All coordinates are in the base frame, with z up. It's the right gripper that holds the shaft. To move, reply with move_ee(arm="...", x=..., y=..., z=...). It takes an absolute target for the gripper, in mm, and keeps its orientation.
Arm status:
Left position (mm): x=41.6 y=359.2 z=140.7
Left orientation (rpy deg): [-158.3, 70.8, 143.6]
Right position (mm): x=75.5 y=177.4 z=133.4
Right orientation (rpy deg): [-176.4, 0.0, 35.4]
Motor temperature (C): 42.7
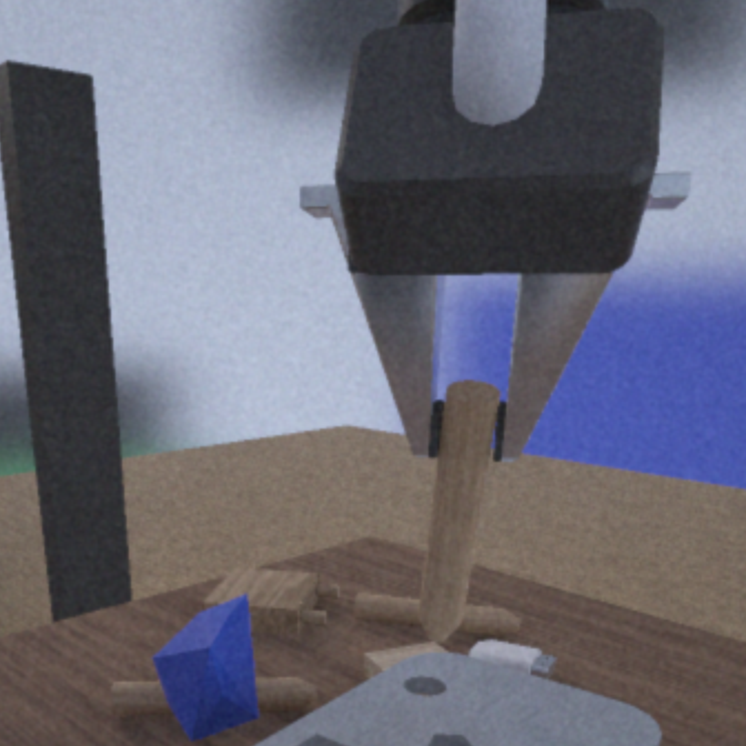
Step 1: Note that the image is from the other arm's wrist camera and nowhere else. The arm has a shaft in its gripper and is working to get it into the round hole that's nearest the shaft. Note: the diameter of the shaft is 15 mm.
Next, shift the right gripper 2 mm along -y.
move_ee(arm="right", x=75.5, y=175.4, z=133.4)
